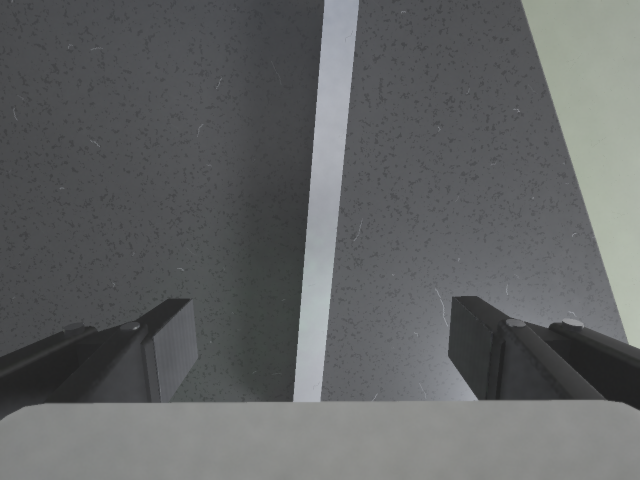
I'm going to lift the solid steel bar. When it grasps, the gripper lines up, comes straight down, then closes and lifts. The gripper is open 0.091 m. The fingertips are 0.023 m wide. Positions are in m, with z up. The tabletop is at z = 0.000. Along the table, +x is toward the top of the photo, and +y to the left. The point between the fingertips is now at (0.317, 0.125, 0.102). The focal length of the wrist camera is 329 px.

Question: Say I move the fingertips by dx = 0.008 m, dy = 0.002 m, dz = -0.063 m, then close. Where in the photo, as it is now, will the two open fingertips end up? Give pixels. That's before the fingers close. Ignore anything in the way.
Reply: (234, 261) and (402, 260)

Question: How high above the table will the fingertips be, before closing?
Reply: 0.039 m

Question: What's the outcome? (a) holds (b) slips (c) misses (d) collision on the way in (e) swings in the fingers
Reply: c

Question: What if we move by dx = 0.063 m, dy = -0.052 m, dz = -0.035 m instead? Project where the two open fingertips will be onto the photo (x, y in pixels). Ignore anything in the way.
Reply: (337, 153) and (553, 151)

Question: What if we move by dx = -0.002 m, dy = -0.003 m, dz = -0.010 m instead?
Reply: (212, 322) and (446, 320)

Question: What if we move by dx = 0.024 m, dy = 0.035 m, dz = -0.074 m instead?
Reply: (179, 228) and (341, 226)

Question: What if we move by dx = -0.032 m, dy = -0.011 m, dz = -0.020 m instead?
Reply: (243, 375) and (452, 374)

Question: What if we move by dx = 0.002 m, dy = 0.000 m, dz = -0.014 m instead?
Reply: (208, 308) and (436, 306)

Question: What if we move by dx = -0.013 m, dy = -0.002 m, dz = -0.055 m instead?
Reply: (240, 303) and (412, 301)

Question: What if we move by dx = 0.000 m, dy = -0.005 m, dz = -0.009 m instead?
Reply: (216, 318) and (453, 316)

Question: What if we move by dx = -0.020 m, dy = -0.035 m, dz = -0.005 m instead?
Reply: (295, 369) and (532, 368)
